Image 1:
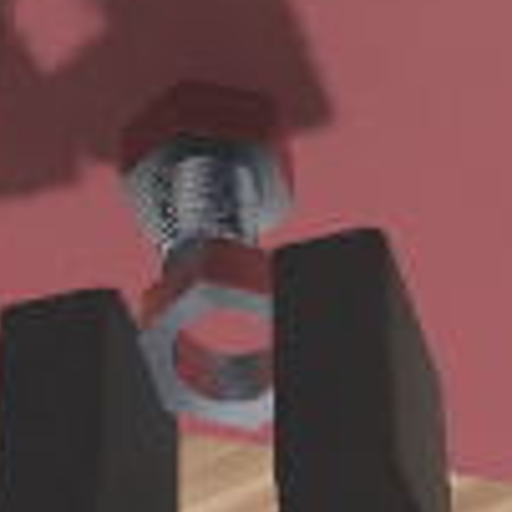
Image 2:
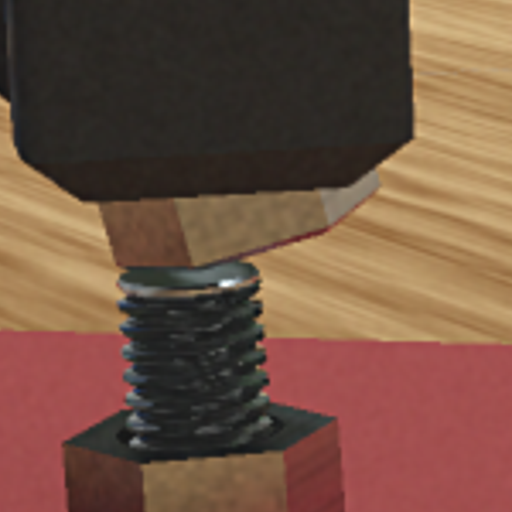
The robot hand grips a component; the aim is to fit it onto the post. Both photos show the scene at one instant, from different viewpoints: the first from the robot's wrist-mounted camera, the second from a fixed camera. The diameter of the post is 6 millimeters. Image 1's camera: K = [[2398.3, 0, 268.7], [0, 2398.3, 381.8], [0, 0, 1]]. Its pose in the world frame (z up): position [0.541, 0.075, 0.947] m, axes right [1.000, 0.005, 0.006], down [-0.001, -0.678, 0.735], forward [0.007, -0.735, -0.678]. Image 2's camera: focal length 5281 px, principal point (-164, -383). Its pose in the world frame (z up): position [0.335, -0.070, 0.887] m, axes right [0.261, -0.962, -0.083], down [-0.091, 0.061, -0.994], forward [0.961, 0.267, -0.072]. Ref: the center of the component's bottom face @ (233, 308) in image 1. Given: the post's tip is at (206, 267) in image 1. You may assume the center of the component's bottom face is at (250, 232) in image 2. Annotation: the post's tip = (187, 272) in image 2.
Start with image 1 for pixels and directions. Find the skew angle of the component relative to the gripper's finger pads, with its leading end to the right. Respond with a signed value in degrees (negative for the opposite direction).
0
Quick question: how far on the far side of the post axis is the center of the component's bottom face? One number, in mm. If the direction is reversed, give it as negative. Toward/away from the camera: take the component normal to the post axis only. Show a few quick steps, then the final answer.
Image 1: leading end at (233, 308), post at (206, 267)
Image 2: leading end at (250, 232), post at (187, 272)
Let g be the gap along the axis, d the offset away from image 1's camera, and s the offset to the right in image 1
s ≈ 1.7 mm
In image 1 it looks 2.5 mm out along the axis: 0.7 g + 0.71 d - 0.01 s = 2.5
In image 2 it looks 1.4 mm out along the axis: 0.98 g - 0.05 d + 0.19 s = 1.4
Solving: g = 1.2 mm, d = 2.3 mm
Answer: 2.3
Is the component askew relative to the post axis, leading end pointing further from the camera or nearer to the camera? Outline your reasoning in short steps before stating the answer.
If it were straight, the component would be seen about 46° from end-on
It's seen about 34° from end-on
Its tail end leans 46 - 34 = 12° nearer to the camera, so its leading end points further from the camera
Answer: Further
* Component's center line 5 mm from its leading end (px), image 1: (228, 356)
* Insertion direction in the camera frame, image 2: [0.08, 0.99, 0.07]
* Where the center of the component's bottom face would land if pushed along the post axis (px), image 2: (252, 262)
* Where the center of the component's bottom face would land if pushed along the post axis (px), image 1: (233, 294)
